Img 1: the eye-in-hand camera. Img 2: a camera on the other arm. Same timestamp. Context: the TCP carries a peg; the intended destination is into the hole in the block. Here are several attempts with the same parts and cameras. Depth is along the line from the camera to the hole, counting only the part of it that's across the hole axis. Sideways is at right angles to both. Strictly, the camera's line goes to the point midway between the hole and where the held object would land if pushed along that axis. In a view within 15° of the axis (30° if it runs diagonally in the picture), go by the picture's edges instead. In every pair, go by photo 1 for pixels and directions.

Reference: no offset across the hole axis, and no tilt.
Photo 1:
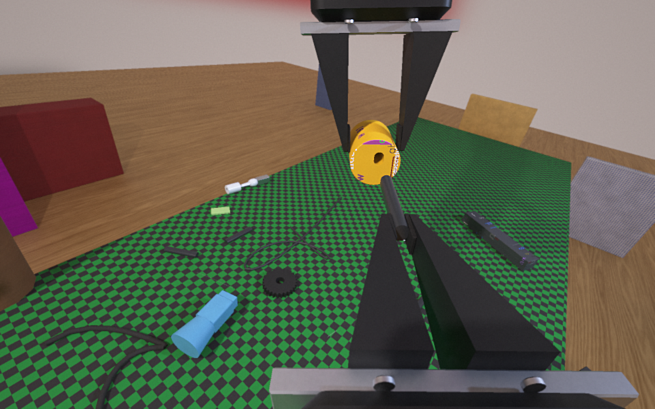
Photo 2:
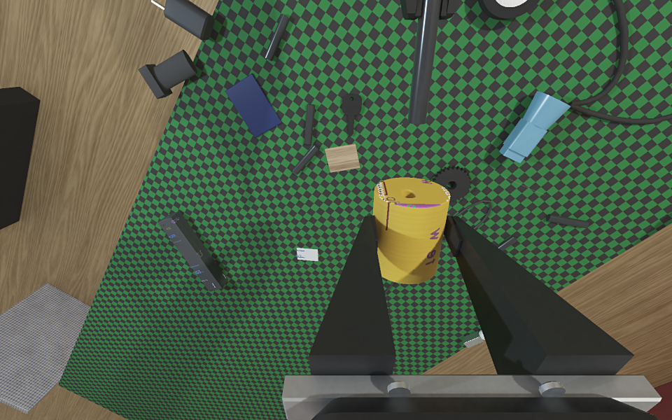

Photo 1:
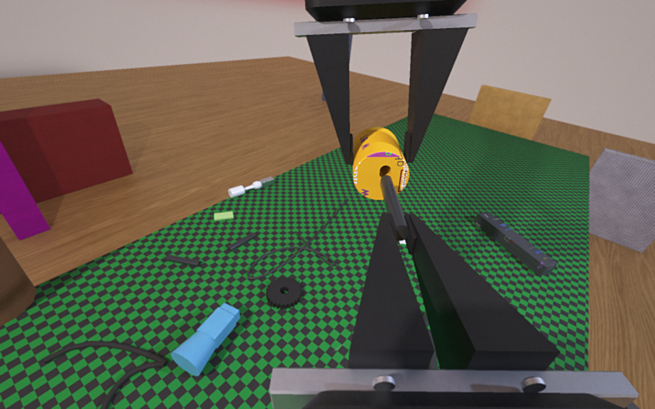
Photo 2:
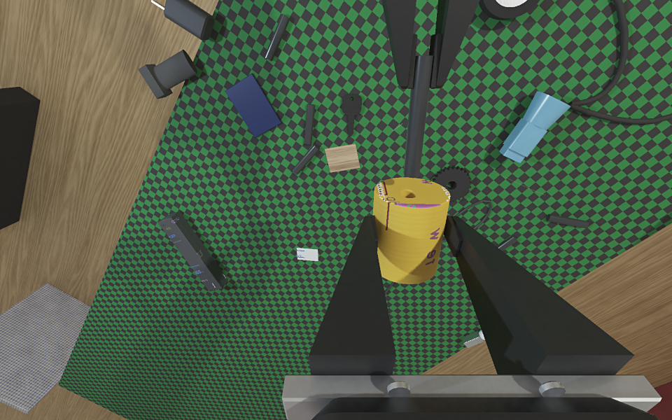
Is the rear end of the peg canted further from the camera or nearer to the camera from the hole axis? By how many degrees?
Nearer, 1°
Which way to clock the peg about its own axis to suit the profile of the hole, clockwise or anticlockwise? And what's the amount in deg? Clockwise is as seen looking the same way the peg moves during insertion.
Anticlockwise, 2°
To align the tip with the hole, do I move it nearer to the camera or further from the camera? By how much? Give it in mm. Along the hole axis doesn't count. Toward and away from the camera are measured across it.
Nearer, 1 mm
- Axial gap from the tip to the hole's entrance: 8 mm

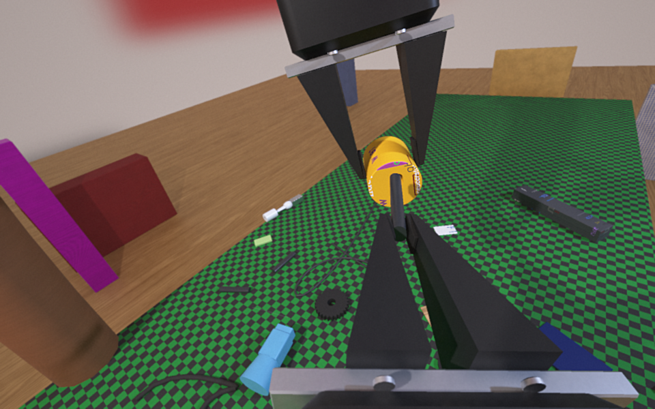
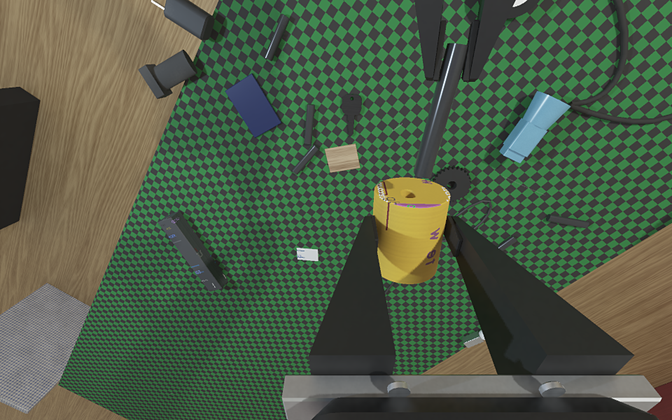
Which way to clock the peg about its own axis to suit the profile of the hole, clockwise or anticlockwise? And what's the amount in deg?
Anticlockwise, 2°
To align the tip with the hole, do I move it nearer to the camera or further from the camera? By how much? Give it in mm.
Further, 8 mm
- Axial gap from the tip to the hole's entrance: 12 mm

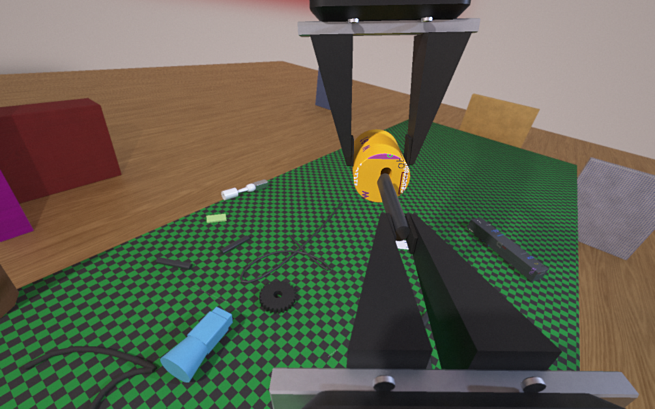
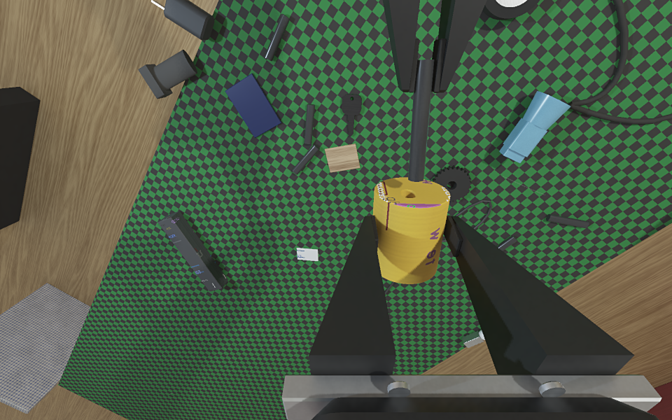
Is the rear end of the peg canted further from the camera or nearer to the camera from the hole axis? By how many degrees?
Further, 2°
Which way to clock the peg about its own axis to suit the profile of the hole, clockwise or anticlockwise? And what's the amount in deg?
Anticlockwise, 17°
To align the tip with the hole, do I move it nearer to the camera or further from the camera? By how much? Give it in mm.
Further, 1 mm
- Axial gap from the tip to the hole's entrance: 7 mm

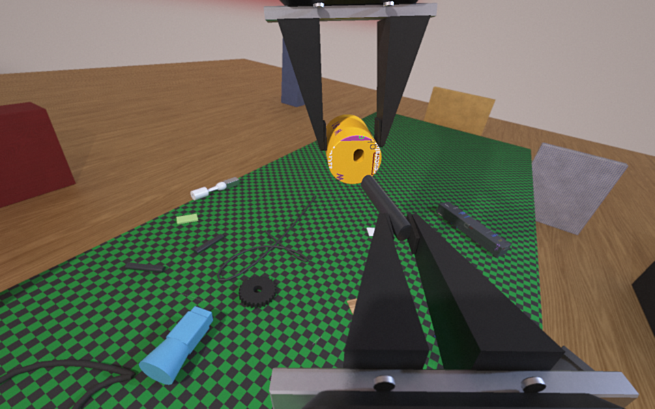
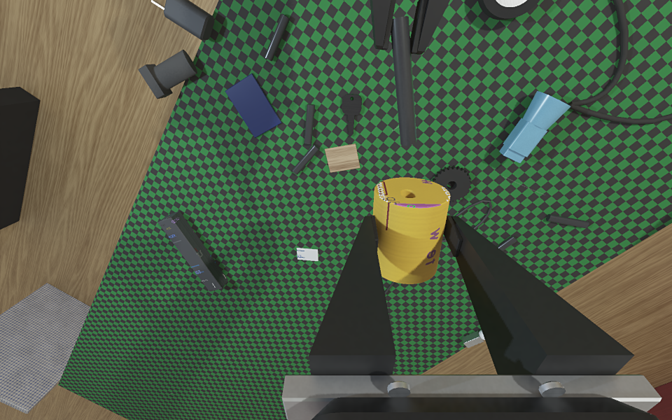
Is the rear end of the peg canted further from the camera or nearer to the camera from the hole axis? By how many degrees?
Further, 5°
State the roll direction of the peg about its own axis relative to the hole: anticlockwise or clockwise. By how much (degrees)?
Clockwise, 17°
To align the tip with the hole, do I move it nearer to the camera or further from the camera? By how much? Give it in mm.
Nearer, 6 mm
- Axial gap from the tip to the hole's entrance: 20 mm
